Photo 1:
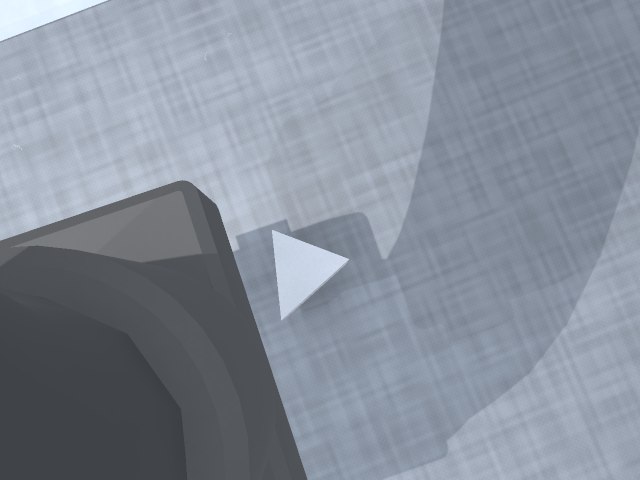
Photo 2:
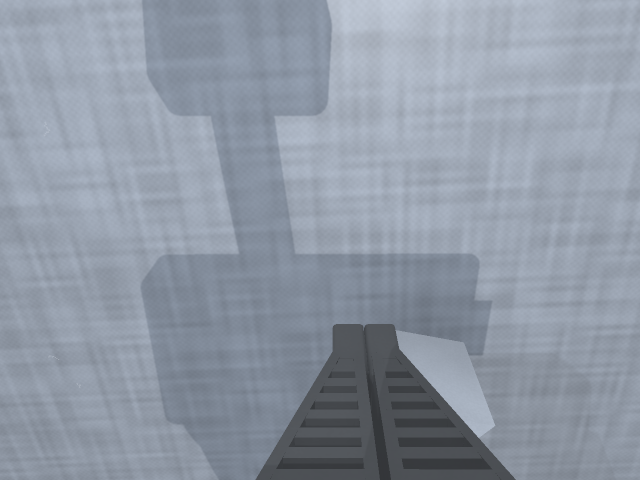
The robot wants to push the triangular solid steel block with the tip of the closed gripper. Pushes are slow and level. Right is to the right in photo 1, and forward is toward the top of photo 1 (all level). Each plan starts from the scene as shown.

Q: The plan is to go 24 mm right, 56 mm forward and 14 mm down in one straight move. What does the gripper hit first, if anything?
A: The triangular solid steel block

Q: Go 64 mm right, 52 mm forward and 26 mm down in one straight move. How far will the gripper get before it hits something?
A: About 27 mm
